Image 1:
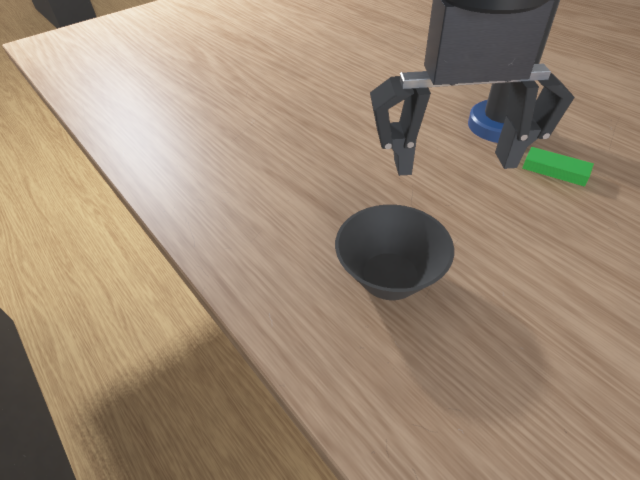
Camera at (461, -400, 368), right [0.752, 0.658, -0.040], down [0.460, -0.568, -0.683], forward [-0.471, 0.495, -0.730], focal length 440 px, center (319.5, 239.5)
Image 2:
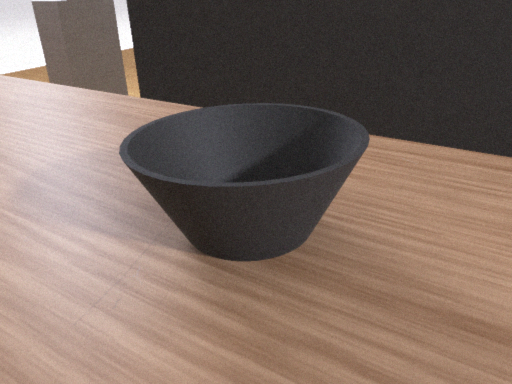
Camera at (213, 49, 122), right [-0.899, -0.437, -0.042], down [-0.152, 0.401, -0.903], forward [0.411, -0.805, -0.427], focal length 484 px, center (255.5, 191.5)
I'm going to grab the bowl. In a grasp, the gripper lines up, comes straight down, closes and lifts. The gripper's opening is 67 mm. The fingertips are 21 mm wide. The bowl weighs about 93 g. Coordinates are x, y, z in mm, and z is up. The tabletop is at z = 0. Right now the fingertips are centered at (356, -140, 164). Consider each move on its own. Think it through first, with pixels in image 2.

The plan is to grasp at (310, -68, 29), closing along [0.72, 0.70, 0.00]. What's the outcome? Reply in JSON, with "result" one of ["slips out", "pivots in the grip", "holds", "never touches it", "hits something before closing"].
Open fingertips: (66, 274) and (254, 236)
Their height above the table: 29 mm
Way in: a finger hits the bowl at (249, 186).
Answer: {"result": "hits something before closing"}

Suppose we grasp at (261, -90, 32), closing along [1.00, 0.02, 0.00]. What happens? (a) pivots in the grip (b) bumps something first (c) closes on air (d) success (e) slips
Open fingertips: (231, 228) and (414, 264)
Their height above the table: 32 mm
Way in: a finger hits the bowl at (201, 186).
Answer: b
